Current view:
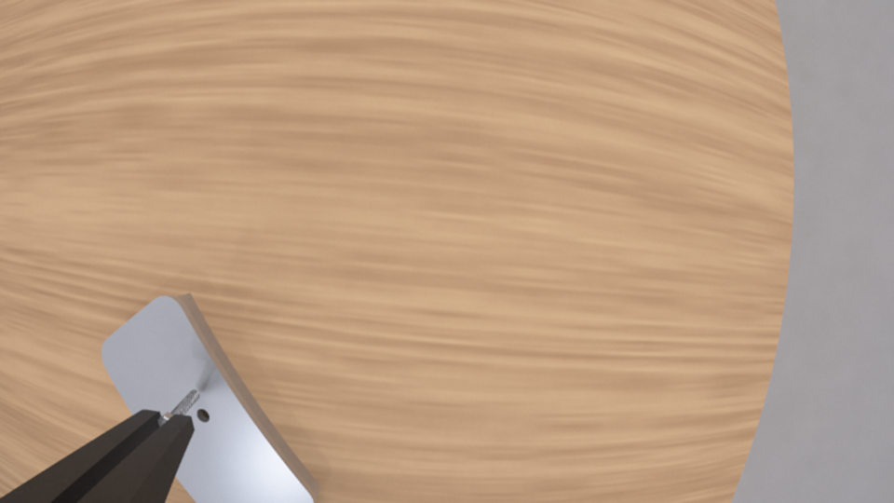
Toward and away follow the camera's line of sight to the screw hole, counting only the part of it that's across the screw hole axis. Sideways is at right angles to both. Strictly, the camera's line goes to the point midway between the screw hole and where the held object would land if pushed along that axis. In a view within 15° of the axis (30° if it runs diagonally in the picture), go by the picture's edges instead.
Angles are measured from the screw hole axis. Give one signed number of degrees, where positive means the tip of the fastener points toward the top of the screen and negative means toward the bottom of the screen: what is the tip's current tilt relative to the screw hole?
6
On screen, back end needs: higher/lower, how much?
Higher, 6°
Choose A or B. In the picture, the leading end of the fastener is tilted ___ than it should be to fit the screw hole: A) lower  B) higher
B
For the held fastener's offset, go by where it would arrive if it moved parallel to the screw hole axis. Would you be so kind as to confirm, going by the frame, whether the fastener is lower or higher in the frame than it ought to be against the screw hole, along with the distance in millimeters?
Higher, 7.7 mm
